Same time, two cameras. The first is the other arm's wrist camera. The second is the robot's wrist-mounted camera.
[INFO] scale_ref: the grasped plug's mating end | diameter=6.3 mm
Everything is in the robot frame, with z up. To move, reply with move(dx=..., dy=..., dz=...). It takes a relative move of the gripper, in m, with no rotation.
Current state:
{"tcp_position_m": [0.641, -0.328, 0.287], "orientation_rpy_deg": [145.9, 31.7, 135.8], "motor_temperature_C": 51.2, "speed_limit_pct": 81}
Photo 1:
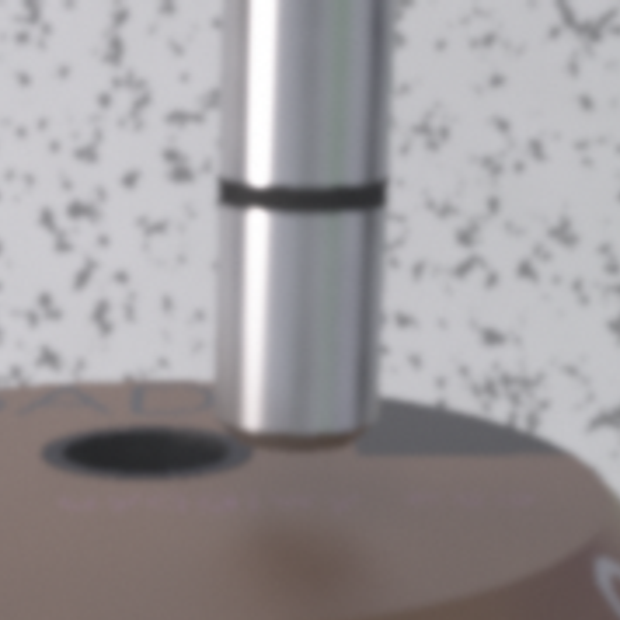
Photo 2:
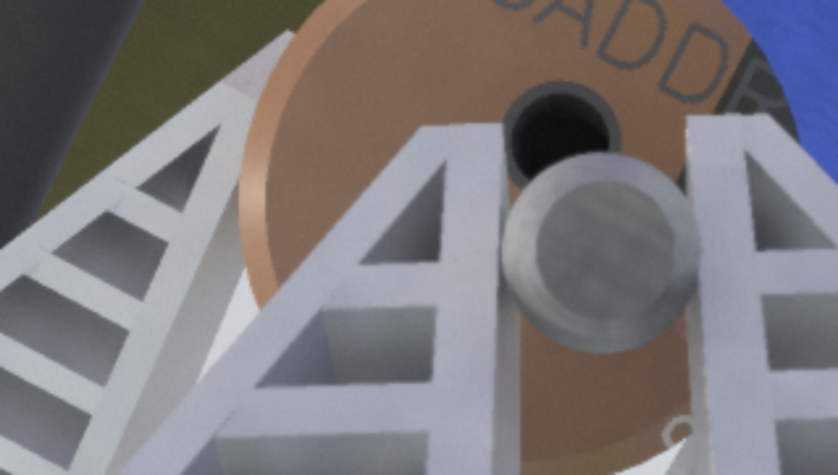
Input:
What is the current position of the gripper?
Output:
[0.641, -0.328, 0.287]

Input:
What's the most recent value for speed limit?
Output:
81%
